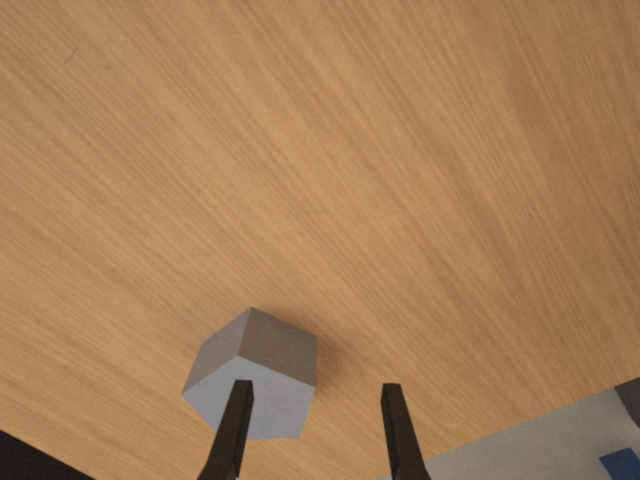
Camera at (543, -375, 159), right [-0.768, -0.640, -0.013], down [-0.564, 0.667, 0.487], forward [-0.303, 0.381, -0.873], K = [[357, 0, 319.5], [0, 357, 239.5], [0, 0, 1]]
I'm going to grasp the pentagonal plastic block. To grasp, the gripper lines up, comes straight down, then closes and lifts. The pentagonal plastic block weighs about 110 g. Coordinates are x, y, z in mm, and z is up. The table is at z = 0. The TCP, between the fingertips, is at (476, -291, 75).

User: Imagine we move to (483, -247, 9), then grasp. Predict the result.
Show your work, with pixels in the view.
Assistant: Open fingertips: (219, 322) and (300, 324)
Their height above the table: 9 mm
Way in: clear.
The fingers overlap it by 27 mm from their tips.
They meet a corner or a slope.
That's too steep for friction to hold.
Answer: It slips out as the fingers close.
